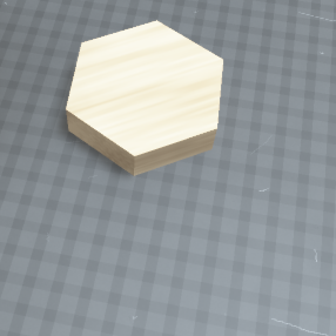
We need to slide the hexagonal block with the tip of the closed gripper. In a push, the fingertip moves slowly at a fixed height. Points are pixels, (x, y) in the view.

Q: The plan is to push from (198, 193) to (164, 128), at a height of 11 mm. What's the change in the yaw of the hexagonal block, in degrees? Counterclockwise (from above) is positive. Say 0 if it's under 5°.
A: 0
